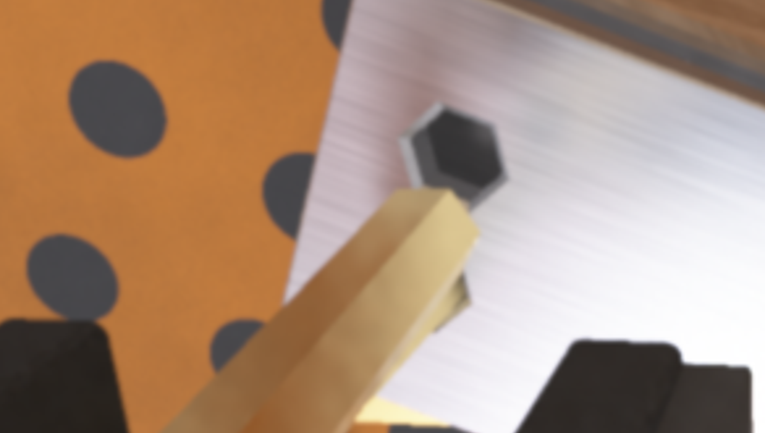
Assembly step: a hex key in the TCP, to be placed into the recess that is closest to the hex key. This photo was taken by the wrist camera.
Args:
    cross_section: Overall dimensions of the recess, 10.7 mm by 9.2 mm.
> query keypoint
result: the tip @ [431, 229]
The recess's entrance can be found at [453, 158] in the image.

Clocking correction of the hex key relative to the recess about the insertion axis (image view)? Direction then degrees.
CW 21 deg

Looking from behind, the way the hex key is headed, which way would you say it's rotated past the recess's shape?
Counterclockwise.

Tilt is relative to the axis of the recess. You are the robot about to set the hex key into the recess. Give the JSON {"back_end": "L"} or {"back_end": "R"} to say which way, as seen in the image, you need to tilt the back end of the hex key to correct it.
{"back_end": "L"}

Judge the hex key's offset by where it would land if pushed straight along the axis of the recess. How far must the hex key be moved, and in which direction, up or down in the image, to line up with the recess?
1.5 mm up

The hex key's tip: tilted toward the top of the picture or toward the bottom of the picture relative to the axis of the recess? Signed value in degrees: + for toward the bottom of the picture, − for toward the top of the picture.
-3

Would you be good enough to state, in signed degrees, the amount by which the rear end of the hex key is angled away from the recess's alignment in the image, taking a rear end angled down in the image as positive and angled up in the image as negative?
+3°

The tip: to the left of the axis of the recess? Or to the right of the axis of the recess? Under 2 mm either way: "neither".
Right

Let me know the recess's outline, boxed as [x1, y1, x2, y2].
[408, 112, 499, 203]

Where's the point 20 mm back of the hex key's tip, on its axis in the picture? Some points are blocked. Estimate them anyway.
[346, 331]

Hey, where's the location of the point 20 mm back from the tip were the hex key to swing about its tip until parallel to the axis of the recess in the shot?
[333, 320]

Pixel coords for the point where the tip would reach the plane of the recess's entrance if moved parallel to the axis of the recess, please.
[492, 172]

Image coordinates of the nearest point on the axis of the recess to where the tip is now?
[387, 213]
